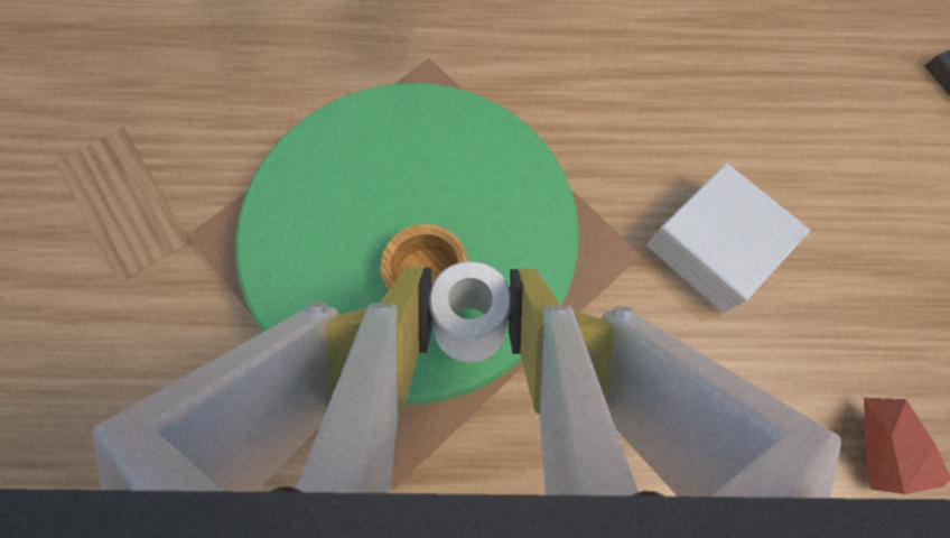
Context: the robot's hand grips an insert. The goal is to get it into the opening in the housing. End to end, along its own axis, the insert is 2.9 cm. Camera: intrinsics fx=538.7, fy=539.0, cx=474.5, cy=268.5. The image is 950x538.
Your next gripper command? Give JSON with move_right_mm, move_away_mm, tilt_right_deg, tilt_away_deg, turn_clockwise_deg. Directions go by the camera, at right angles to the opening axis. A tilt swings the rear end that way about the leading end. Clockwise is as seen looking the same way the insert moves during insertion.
{"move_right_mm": -13.2, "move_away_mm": 28.0, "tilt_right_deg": -1, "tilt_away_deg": -5, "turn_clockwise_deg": 0}
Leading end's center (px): (469, 326)
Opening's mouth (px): (424, 263)
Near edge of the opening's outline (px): (428, 296)
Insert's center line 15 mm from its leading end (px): (470, 312)
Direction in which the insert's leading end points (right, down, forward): [-0.01, 0.41, 0.91]
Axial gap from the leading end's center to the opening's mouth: 4.4 mm
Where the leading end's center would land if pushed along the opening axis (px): (470, 329)
